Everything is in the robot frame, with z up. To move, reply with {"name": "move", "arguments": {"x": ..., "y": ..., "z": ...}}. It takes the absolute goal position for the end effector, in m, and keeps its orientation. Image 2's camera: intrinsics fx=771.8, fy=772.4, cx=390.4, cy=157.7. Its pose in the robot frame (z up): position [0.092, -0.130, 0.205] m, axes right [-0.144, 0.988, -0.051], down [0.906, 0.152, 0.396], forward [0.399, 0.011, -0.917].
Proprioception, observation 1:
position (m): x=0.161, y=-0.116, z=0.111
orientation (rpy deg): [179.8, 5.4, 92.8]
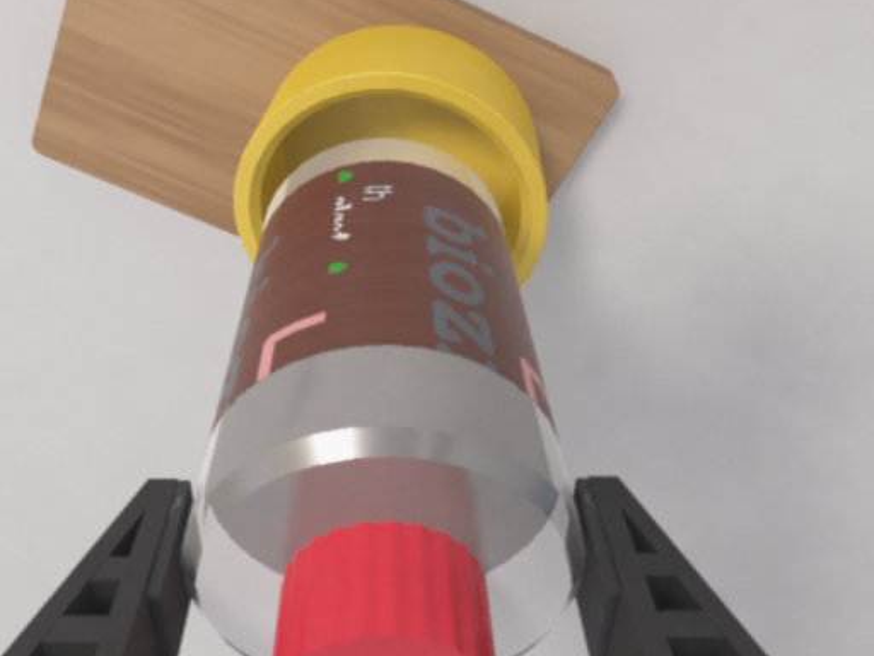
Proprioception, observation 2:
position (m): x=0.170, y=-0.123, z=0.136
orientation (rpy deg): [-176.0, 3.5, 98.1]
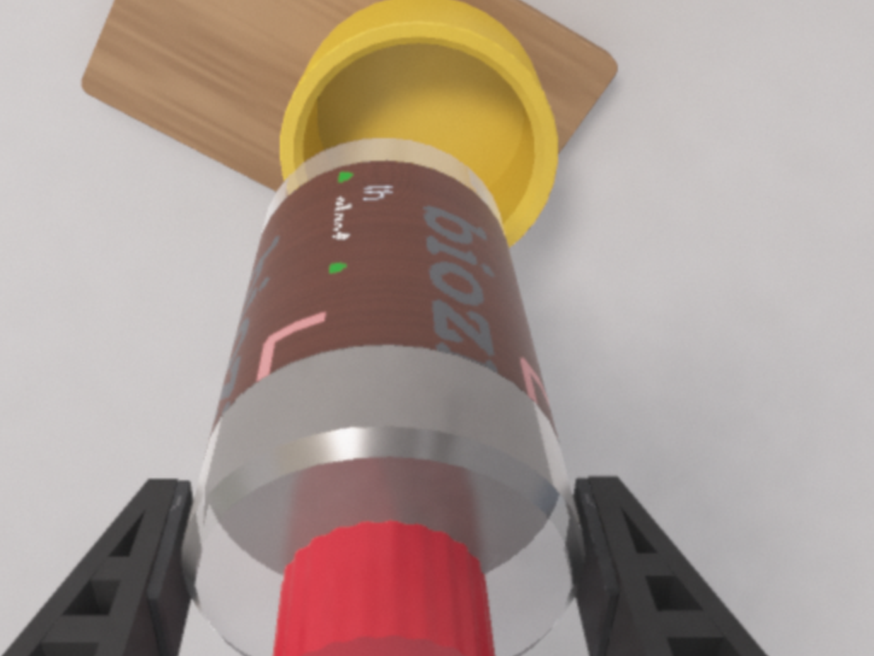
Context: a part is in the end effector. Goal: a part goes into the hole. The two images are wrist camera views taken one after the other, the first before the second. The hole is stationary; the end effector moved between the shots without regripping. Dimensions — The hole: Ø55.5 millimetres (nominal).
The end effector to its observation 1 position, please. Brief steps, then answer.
Now at x=0.170, y=-0.123, z=0.136
Move by x=-0.009, y=0.007, z=-0.025
x: 0.170 - 0.009 = 0.161
y: -0.123 + 0.007 = -0.116
z: 0.136 - 0.025 = 0.111
=> {"name": "move", "arguments": {"x": 0.161, "y": -0.116, "z": 0.111}}
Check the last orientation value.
[-176.0, 3.5, 98.1]
